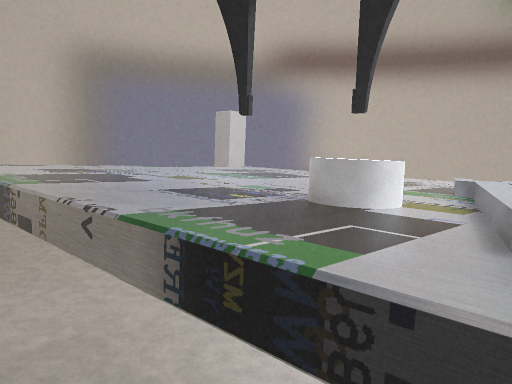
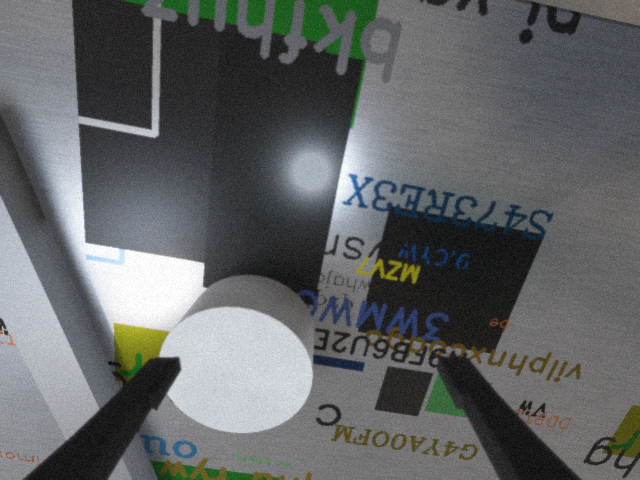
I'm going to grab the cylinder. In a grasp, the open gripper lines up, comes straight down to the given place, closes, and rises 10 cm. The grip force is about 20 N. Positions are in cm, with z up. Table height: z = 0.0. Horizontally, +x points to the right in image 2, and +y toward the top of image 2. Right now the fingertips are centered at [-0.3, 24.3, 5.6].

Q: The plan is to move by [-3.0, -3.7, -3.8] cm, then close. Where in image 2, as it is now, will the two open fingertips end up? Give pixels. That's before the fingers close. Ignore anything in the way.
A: [163, 372] and [327, 372]

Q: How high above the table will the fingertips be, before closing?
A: 1.8 cm

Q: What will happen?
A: It's held firmly, and lifts cleanly.
